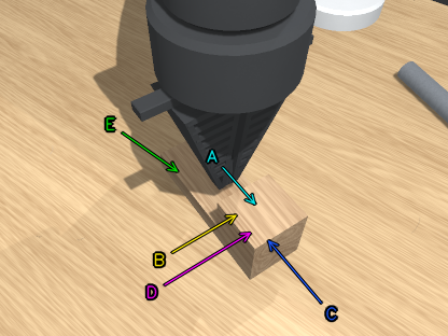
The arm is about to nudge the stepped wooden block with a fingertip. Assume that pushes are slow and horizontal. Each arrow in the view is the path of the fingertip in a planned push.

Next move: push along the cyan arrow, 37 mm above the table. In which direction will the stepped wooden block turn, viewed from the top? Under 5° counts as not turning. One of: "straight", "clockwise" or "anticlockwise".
straight
